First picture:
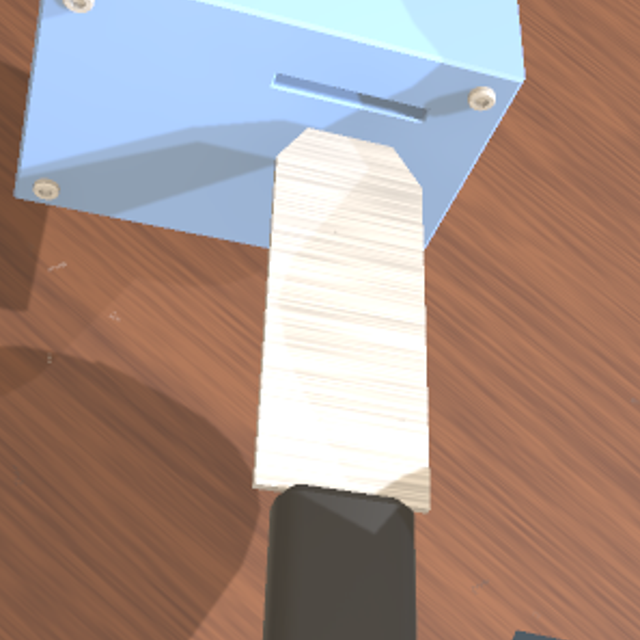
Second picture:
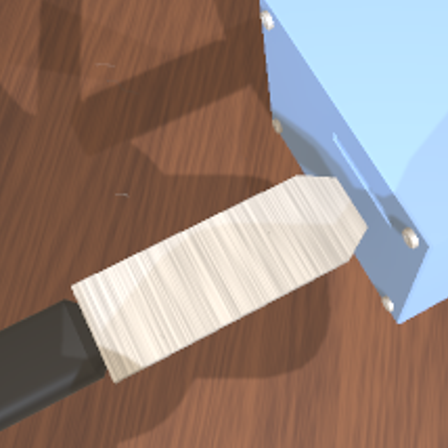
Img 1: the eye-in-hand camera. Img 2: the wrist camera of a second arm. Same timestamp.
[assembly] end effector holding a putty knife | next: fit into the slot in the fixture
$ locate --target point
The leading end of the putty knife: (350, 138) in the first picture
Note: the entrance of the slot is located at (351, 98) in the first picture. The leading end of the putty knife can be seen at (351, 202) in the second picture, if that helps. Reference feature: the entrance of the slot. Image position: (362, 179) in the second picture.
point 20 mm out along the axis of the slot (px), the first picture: (349, 190)
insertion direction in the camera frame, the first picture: [-0.01, -0.81, 0.59]
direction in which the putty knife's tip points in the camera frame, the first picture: [-0.01, -0.81, 0.59]
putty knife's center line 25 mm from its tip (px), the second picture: (258, 249)
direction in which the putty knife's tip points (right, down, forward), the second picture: [0.87, -0.45, 0.18]
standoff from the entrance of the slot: 3 mm
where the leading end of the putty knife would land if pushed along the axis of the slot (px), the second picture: (363, 196)
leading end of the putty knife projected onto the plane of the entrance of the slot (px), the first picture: (350, 124)
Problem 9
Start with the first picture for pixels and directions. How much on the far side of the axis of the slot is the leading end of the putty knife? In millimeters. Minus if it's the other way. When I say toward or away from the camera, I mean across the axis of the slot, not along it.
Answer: +6
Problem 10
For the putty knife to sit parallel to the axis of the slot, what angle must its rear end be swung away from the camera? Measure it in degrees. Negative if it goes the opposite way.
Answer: 0
